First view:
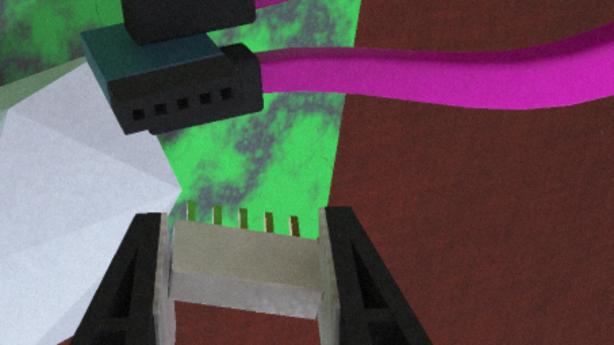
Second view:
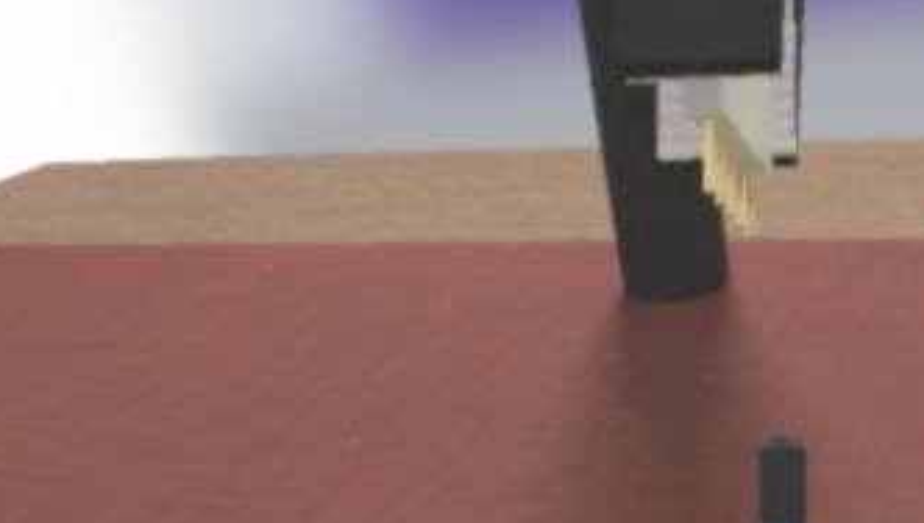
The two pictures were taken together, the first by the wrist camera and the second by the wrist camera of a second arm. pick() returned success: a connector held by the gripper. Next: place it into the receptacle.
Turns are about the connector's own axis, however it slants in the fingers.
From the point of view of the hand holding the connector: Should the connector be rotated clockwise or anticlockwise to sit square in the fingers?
Anticlockwise

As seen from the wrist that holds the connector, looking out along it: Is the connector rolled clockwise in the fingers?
Yes

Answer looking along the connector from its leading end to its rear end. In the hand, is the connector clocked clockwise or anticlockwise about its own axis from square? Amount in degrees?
Anticlockwise, 12 degrees
